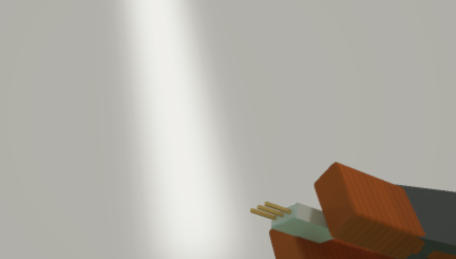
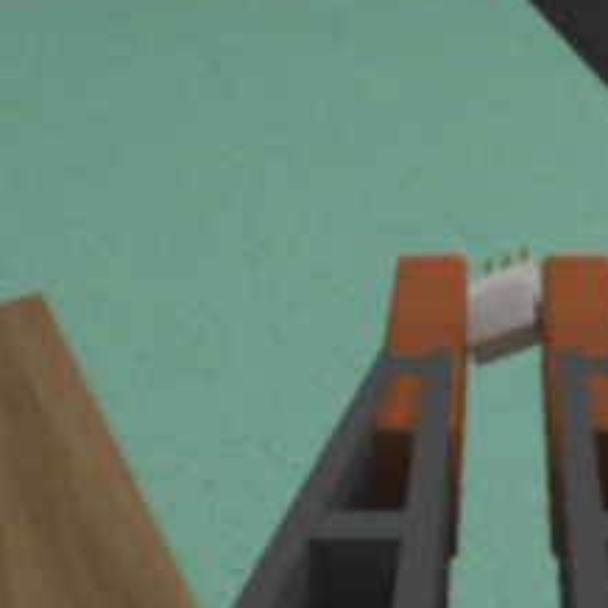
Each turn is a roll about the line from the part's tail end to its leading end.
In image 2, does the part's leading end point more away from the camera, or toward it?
Away
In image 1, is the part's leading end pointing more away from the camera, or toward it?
Toward
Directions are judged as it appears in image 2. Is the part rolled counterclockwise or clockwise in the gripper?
Counterclockwise
